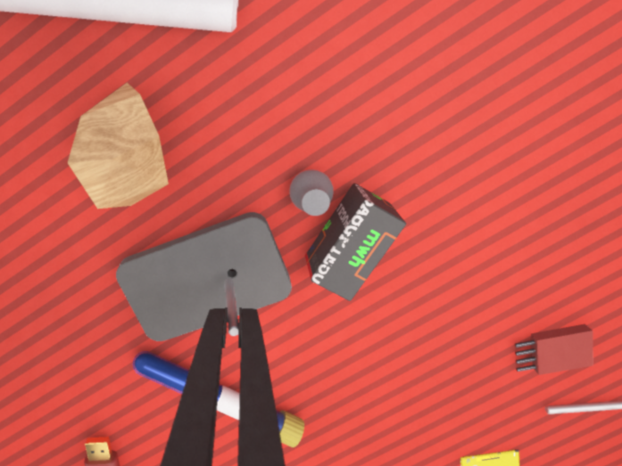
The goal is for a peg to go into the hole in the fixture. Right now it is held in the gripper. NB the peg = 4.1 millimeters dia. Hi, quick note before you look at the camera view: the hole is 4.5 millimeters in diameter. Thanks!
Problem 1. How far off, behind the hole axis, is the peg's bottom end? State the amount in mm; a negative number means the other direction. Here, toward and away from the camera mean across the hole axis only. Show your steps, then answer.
Leading end at x=228, y=281, hole at x=232, y=273
Gap along the axis ≈ 7.9 mm
Pushed straight in, it lands at x=229, y=273
Its miss has a component of 0.3 px away from the viewer
Scale that way ≈ 1.92 px/mm
Offset = 0.3 / 1.92 = 0.2 mm
=> 0.2
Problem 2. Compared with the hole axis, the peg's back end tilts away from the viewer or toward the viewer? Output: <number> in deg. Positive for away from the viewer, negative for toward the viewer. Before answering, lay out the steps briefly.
Leading end at x=228, y=281
30 mm back along its center line: x=232, y=316
If it were straight, that would be at x=226, y=318
The difference has a component of 2.4 px toward the viewer
At about 2.21 px/mm, that's 2.4 / 2.21 = 1.1 mm
Its back end leans asin(1.1 / 30) = 2° that way, so its leading end points away from the viewer
=> -2
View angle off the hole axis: 28 degrees
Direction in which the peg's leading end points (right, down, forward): [-0.08, -0.29, 0.95]
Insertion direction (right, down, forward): [0.00, -0.32, 0.95]
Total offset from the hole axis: 1.3 mm
